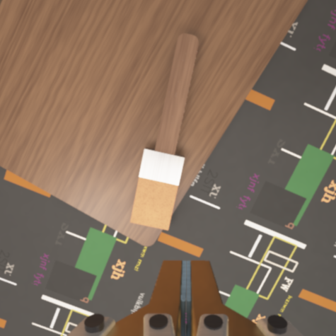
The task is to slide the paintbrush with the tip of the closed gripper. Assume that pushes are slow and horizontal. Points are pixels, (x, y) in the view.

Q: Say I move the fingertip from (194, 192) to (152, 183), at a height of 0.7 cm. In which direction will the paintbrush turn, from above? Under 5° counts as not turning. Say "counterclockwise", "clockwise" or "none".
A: clockwise

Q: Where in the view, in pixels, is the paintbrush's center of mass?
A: (165, 150)

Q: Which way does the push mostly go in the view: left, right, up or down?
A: left
